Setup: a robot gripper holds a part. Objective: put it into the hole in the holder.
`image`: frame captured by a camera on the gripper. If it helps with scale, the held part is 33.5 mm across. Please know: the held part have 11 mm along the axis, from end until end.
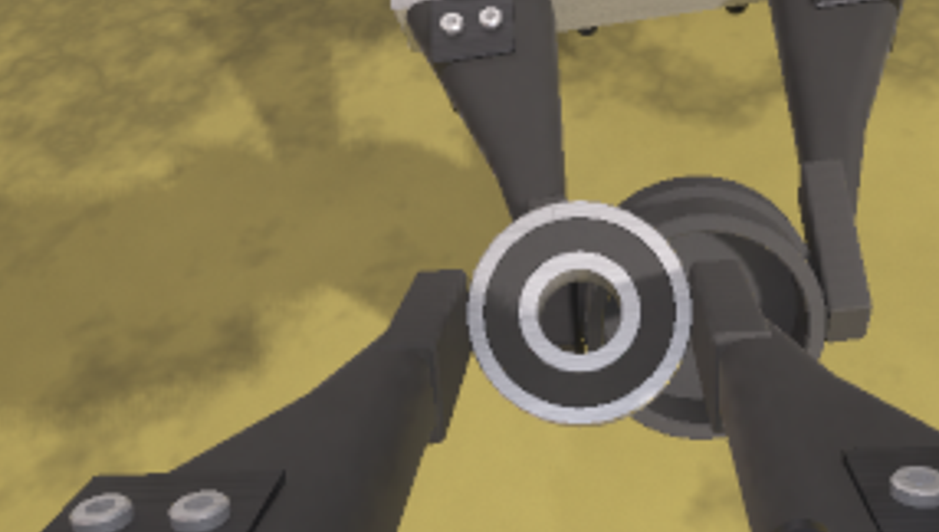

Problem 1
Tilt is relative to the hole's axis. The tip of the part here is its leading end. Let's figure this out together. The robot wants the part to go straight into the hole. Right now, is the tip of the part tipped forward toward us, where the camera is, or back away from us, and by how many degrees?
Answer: Back away from us, 28 degrees.
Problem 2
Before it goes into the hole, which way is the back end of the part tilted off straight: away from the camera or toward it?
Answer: The back end is tilted 28° toward the camera.
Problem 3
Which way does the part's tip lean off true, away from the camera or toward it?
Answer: Away
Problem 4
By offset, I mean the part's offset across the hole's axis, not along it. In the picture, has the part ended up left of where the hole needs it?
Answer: Yes
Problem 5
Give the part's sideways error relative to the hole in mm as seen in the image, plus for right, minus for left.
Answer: -19.8 mm
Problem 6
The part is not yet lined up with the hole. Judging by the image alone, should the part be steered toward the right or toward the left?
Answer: Toward the right
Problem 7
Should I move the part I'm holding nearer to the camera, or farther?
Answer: I should move it farther.
